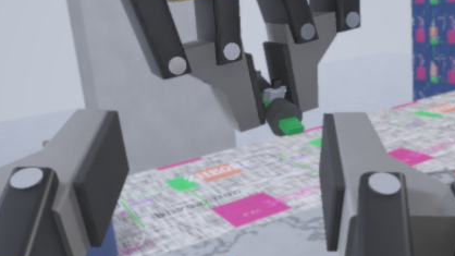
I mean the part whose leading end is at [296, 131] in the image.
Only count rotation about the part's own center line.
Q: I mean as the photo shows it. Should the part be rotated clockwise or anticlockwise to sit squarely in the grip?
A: Anticlockwise
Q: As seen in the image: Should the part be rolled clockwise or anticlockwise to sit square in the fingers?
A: Anticlockwise
